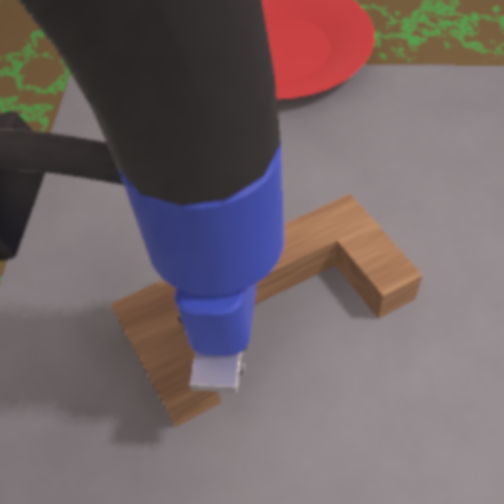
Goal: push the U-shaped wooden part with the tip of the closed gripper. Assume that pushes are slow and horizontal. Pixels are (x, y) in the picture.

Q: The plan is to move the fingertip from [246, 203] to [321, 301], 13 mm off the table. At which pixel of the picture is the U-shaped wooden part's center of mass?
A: [261, 289]

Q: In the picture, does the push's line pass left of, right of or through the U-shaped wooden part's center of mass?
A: Right of it

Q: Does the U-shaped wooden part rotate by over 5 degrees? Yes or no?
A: Yes
